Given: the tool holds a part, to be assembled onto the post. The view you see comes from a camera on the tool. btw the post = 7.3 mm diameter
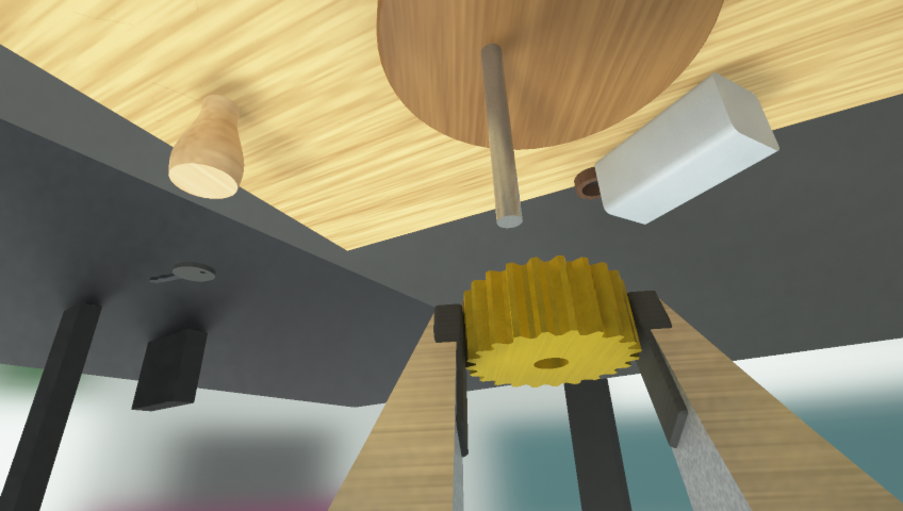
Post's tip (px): [509, 221]
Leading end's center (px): [541, 296]
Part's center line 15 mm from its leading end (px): [549, 349]
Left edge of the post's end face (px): [496, 223]
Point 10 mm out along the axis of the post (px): [513, 253]
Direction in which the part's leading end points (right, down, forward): [-0.02, -0.85, 0.53]
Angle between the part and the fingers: 21.7°
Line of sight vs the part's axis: 64.4°
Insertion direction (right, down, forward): [-0.04, -0.90, 0.44]
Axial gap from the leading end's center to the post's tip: 21.7 mm
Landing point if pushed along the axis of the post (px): [531, 226]
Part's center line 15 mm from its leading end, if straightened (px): [548, 351]

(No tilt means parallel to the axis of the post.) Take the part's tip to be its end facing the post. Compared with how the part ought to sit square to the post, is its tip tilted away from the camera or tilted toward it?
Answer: Away from the camera

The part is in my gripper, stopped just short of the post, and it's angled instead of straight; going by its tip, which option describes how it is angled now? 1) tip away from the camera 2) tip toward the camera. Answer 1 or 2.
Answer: 1

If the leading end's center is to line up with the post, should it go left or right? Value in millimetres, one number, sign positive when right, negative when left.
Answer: -6.1

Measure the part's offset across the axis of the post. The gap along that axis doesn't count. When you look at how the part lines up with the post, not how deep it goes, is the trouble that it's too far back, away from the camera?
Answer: Yes

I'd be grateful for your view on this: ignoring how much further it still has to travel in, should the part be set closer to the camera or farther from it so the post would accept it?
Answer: closer

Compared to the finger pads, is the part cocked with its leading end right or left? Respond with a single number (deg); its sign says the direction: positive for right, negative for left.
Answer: 0.0
